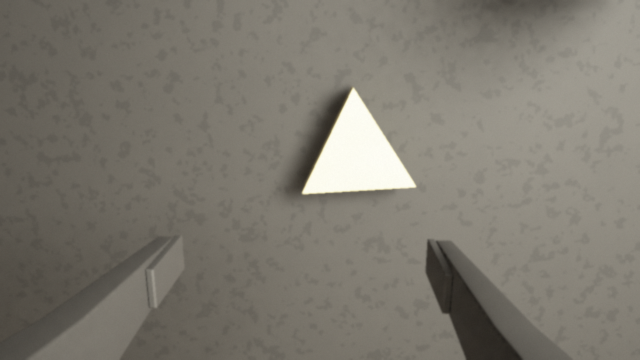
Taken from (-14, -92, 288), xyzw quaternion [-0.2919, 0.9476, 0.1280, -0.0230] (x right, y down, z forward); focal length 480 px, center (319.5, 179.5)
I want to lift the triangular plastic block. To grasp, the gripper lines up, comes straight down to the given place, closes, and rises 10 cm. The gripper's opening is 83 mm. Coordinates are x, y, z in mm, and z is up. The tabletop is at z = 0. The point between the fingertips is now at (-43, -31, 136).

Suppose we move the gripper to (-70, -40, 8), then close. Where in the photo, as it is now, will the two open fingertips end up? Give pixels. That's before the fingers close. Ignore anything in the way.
(293, 180) and (431, 181)

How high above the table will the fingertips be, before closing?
8 mm

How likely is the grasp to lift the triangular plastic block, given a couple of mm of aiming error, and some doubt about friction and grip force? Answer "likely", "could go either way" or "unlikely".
likely

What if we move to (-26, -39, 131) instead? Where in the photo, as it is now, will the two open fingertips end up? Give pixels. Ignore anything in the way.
(158, 204) and (399, 207)

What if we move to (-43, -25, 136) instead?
(175, 265) and (415, 268)

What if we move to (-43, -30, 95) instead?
(211, 216) and (406, 219)

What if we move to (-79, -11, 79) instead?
(265, 277) and (440, 280)

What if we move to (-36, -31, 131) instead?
(170, 236) and (407, 239)

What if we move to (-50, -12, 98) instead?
(202, 258) and (395, 262)

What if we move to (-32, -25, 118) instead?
(166, 231) and (384, 234)

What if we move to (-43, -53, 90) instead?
(241, 170) and (437, 172)
